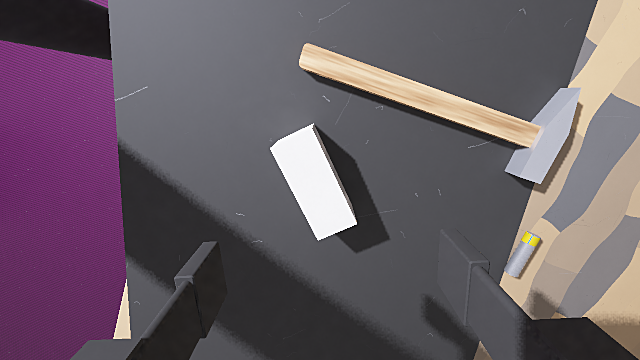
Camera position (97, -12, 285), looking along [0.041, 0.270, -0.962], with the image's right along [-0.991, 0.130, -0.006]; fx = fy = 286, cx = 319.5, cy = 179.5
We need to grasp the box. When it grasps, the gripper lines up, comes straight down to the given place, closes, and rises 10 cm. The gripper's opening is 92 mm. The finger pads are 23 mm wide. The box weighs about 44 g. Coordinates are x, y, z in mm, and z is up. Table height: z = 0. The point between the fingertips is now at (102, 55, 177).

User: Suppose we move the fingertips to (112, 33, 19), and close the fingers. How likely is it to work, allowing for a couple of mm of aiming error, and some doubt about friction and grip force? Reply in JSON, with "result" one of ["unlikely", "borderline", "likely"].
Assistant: {"result": "likely"}

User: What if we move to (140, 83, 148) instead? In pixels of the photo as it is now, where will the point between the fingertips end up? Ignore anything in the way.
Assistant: (266, 285)

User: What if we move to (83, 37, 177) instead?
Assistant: (370, 217)

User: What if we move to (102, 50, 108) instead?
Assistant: (326, 198)

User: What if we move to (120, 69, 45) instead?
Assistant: (307, 196)
